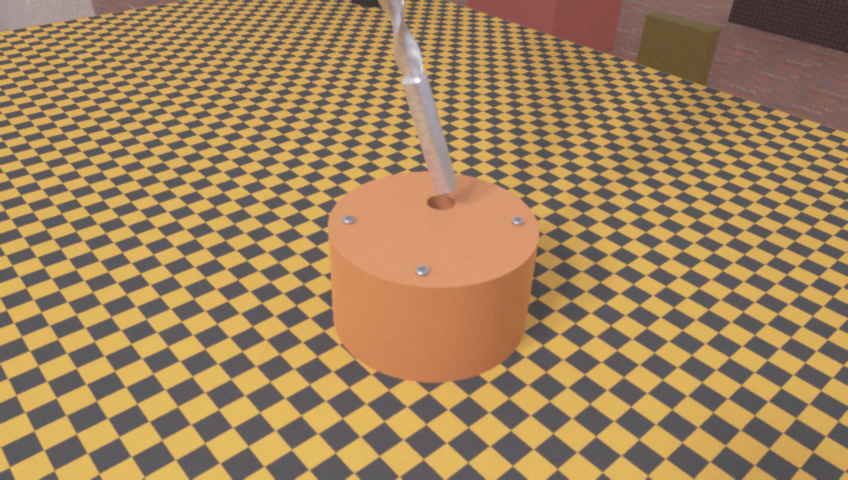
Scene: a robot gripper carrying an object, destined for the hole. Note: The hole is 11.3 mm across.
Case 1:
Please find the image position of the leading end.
[446, 190]

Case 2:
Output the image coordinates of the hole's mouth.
[441, 202]

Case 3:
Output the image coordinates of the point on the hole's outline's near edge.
[440, 210]

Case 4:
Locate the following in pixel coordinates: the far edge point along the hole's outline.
[441, 195]

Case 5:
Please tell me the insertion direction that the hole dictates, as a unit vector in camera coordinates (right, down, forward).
[-0.03, 0.82, 0.57]

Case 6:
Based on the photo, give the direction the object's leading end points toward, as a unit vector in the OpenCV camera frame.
[0.27, 0.81, 0.52]

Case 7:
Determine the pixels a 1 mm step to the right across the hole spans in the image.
2.5

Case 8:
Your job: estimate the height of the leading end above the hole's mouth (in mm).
7.7

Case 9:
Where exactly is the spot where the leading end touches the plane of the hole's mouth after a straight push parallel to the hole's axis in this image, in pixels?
[446, 207]

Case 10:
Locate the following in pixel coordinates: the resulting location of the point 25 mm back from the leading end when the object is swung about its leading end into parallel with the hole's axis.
[450, 130]

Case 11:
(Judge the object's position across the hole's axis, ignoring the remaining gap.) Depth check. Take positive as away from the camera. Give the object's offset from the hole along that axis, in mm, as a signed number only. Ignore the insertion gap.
-3.6

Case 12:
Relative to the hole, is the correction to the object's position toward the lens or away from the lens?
Away from the lens

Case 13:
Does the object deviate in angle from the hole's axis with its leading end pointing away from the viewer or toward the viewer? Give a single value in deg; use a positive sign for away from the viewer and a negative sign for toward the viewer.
-1.0

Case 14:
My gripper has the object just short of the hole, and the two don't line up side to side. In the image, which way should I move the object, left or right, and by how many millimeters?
Left, 2.1 mm
